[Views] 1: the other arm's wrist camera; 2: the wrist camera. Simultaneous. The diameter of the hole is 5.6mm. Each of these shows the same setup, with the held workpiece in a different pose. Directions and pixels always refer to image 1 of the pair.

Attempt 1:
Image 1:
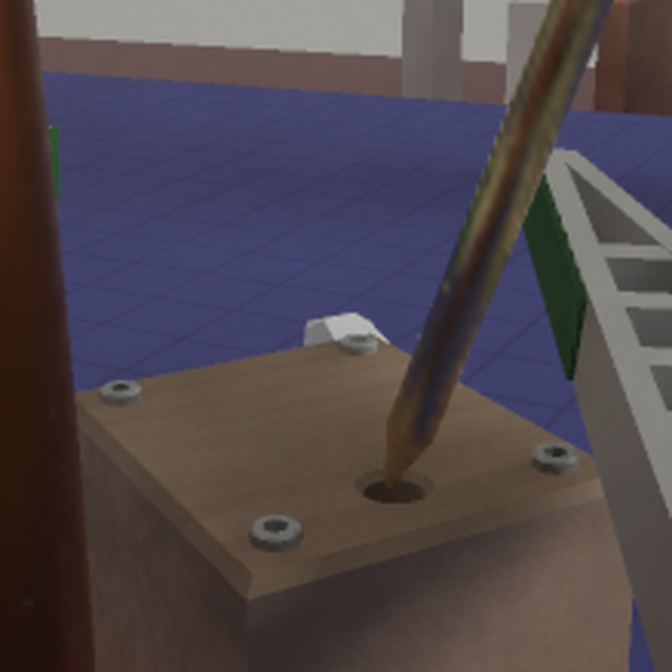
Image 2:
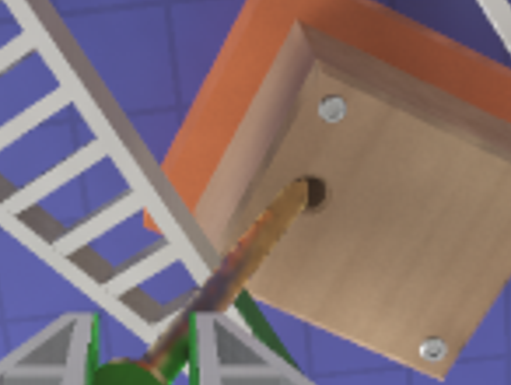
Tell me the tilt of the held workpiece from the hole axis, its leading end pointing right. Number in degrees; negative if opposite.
-17
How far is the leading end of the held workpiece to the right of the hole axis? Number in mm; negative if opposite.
-0.5
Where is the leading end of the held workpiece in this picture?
[388, 485]
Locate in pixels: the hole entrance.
[394, 485]

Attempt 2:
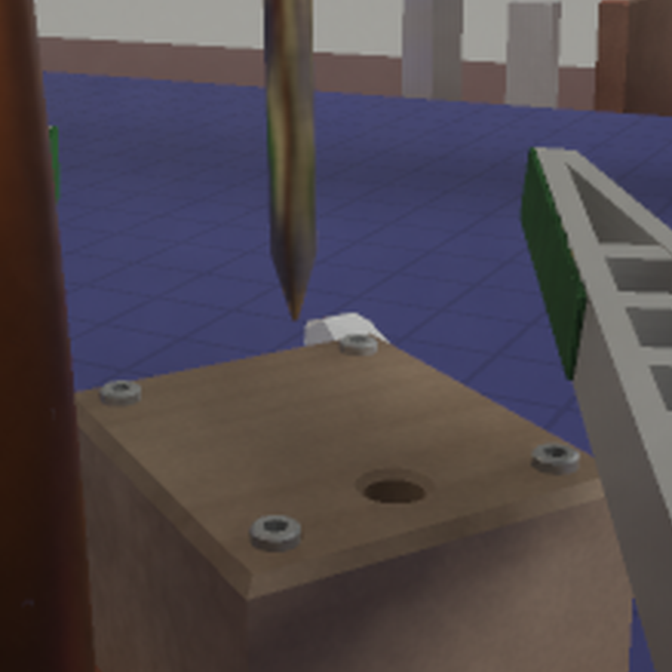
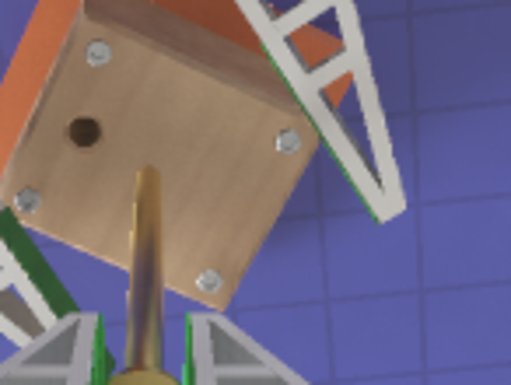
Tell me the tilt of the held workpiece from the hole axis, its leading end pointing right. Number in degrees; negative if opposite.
0
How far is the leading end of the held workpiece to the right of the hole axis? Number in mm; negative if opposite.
-9.1
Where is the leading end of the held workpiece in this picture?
[295, 319]
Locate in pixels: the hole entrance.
[394, 485]

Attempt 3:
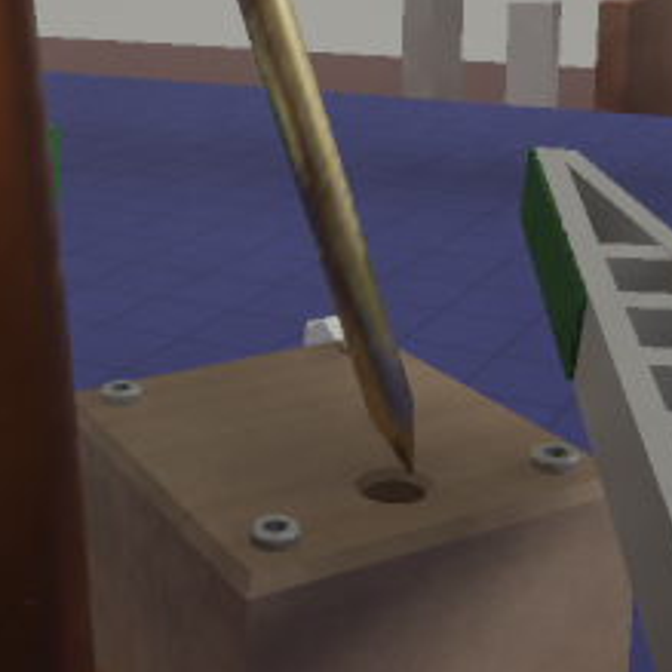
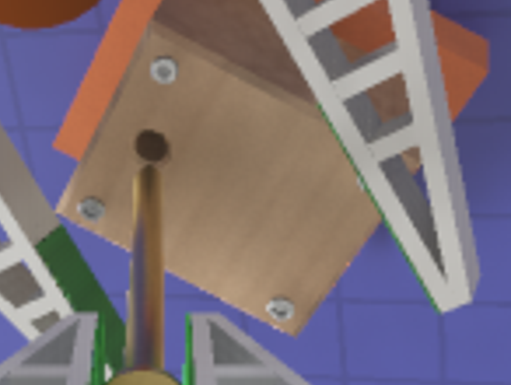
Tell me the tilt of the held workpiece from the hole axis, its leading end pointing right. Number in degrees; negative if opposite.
16
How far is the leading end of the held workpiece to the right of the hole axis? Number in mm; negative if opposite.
1.5
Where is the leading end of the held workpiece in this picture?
[411, 472]
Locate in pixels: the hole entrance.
[394, 485]
